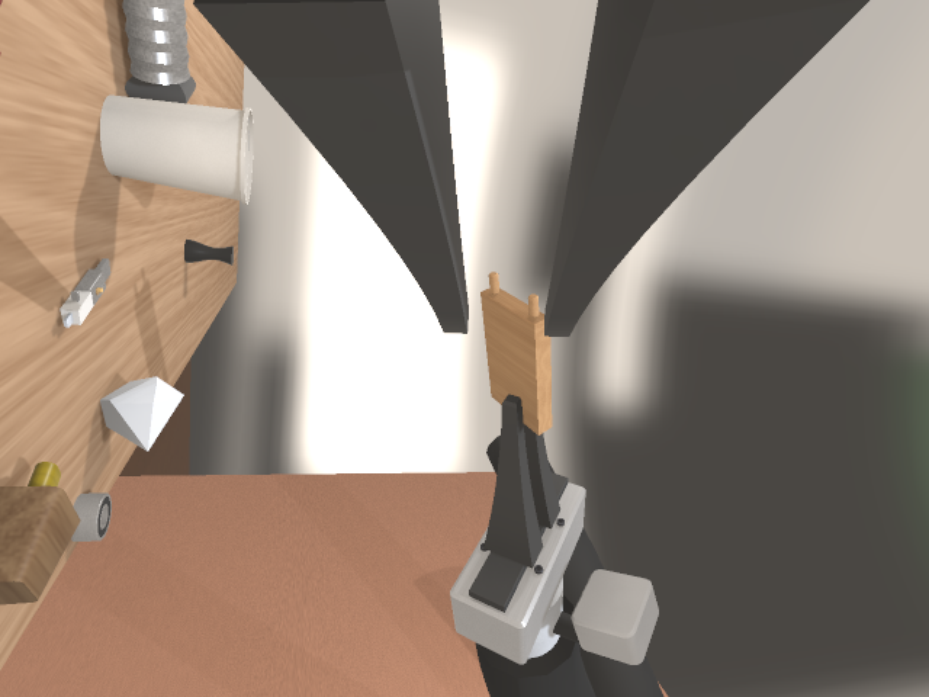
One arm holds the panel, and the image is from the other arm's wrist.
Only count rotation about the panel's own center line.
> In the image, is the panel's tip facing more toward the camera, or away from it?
Toward
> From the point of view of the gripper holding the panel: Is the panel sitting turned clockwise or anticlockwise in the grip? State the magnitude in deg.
Anticlockwise, 26 degrees
